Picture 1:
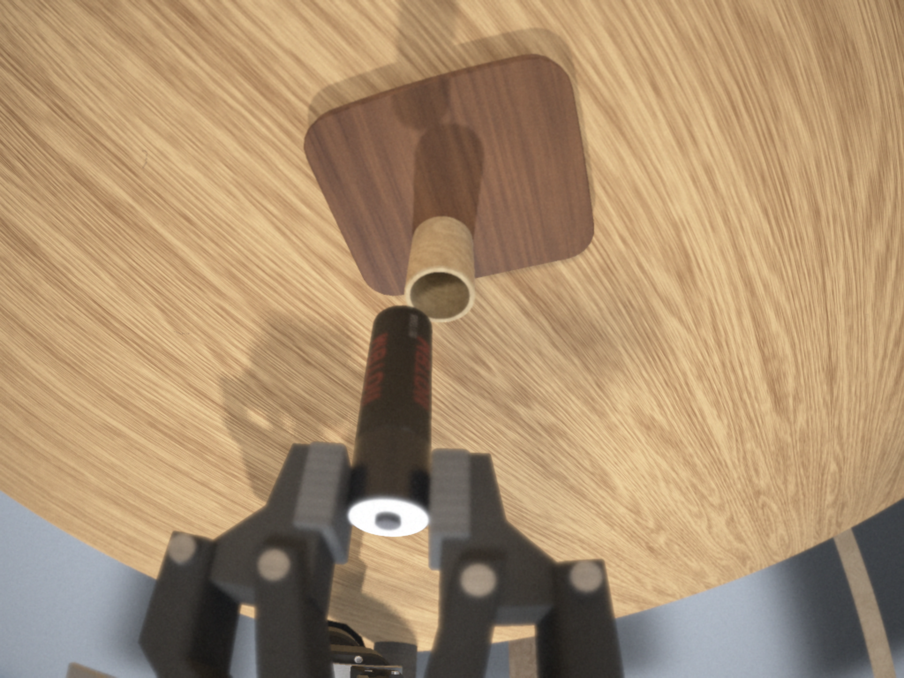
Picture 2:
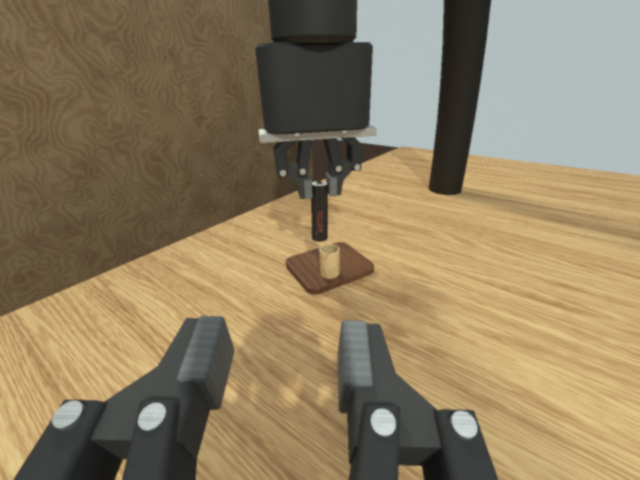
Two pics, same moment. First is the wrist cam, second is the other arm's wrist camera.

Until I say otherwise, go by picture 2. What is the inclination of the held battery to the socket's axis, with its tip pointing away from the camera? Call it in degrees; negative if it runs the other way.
-2
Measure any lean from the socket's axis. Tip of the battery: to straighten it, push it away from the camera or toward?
Away
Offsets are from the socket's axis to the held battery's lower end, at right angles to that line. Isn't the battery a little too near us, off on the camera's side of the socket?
Yes
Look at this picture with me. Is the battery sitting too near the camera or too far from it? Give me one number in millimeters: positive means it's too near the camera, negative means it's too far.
+2.1 mm
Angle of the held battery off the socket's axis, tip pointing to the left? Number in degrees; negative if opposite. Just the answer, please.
1
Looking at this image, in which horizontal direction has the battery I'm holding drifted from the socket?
To the left.
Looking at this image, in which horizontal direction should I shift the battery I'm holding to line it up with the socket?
To the right.
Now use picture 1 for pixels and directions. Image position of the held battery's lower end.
[402, 328]
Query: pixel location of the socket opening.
[439, 296]
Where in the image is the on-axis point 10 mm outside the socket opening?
[438, 321]
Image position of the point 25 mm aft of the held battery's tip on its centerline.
[395, 407]
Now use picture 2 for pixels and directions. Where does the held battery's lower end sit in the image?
[319, 238]
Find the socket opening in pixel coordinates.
[329, 248]
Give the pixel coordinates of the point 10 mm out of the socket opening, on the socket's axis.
[329, 239]
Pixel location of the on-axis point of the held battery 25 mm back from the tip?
[319, 212]
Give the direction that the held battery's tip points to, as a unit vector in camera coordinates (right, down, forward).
[0.00, 0.89, 0.46]
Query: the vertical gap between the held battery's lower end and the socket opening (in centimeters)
1.23
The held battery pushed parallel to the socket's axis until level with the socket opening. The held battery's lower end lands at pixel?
[320, 250]
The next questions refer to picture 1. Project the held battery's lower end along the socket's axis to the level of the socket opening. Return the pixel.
[406, 296]
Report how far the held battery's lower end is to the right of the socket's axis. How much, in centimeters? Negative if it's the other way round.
-0.85
